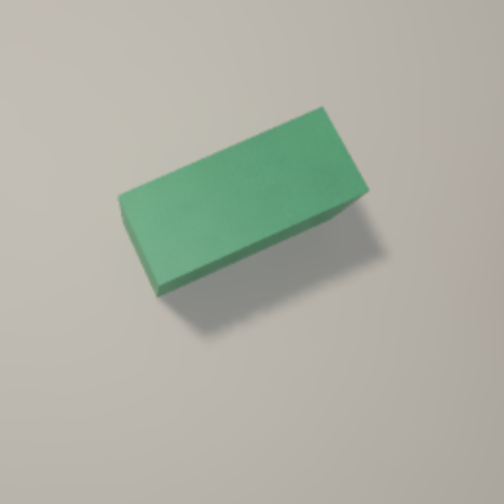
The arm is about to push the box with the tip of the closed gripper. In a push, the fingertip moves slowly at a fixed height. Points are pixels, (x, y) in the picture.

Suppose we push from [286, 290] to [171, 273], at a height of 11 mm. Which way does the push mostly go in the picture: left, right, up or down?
left

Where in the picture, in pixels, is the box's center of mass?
[234, 208]

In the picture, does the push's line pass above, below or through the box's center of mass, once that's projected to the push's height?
Below it

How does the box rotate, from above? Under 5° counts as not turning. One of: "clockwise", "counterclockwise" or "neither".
clockwise
